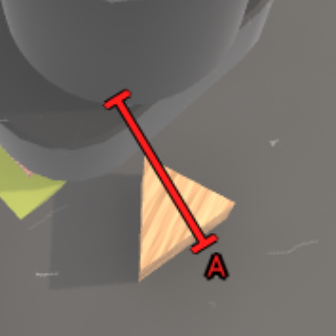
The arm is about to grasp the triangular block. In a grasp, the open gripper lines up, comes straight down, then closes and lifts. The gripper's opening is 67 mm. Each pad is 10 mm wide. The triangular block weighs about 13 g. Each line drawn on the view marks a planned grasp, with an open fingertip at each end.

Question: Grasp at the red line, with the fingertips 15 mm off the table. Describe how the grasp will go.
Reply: It's held firmly, and lifts cleanly.
